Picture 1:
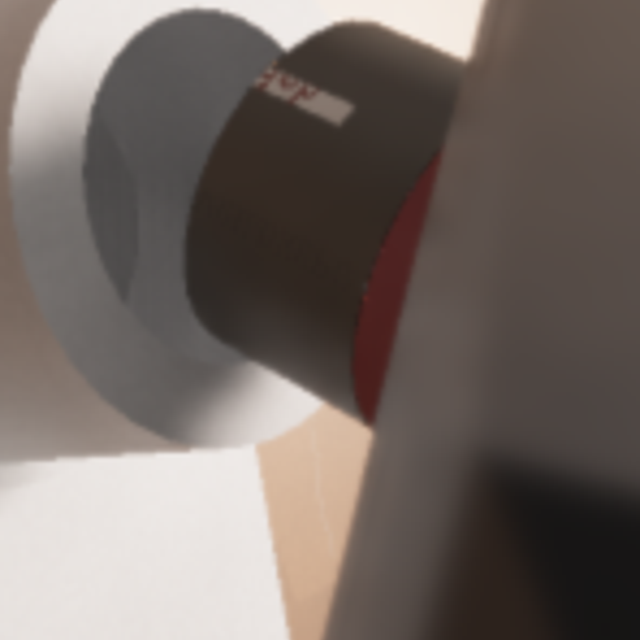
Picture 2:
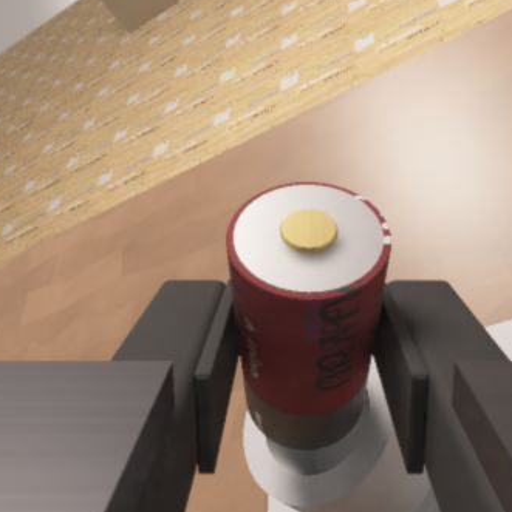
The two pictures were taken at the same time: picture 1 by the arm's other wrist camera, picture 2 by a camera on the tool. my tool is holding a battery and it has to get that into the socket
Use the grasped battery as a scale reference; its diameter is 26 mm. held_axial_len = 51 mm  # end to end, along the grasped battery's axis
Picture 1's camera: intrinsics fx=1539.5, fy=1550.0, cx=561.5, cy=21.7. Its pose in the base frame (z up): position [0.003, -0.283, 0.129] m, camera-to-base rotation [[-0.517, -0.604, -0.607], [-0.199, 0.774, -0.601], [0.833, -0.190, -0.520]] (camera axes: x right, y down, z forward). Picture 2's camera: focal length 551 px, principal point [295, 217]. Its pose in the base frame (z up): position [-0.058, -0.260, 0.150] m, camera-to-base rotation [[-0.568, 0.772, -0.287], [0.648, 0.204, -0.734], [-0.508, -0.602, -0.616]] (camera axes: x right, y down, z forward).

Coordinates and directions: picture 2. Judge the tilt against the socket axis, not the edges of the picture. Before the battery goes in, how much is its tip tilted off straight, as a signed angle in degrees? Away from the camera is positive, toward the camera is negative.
+21°
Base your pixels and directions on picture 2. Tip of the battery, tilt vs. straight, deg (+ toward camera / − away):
-21°
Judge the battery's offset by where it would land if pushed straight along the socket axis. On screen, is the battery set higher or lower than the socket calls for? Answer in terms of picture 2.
higher
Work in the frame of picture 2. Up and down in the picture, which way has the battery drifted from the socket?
Up
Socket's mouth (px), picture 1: [225, 182]
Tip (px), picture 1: [307, 182]
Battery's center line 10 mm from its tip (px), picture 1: [413, 235]
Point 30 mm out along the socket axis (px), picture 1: [553, 119]
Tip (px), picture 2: [304, 392]
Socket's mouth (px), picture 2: [314, 412]
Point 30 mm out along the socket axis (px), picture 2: [238, 352]
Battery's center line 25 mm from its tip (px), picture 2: [306, 326]
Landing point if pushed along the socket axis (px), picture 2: [319, 403]
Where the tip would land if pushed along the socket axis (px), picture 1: [244, 193]
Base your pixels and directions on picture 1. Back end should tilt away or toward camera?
toward
